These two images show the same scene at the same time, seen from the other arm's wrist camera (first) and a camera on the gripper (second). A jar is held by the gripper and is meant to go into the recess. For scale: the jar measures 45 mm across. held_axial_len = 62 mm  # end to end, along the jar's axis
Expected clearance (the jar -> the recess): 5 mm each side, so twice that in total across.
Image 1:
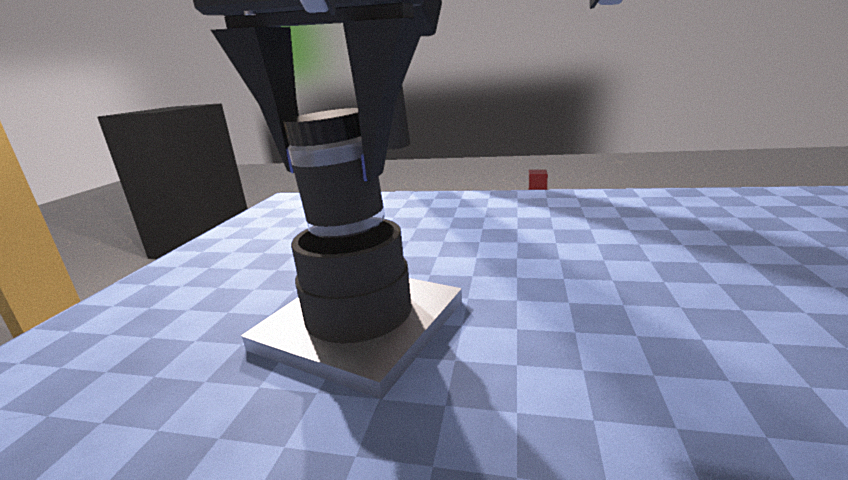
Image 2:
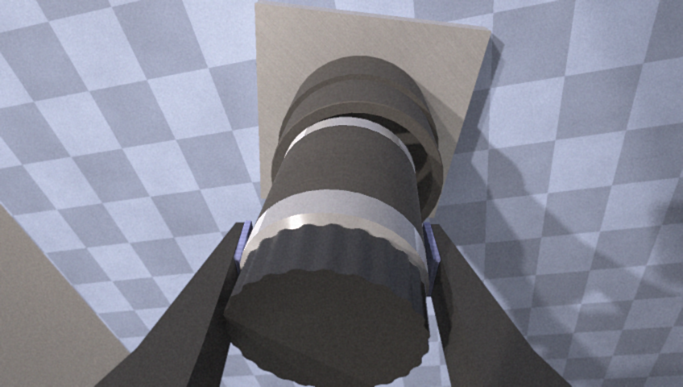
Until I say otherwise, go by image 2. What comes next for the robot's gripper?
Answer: Swing the jar's back end 2° right and 2° closer to the camera, pivoting on its leading end. Shift the jar 6.2 mm farther from the camera. Then slide it straight in.
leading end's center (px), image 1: [347, 223]
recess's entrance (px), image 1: [346, 234]
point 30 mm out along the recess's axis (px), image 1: [339, 183]
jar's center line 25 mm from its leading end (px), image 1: [339, 182]
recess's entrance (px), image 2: [356, 184]
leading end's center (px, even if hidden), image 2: [348, 175]
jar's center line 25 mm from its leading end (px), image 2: [341, 222]
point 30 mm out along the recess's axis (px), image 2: [353, 239]
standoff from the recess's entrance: 4.1 mm
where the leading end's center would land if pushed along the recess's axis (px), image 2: [349, 169]
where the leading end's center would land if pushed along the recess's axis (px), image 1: [348, 230]
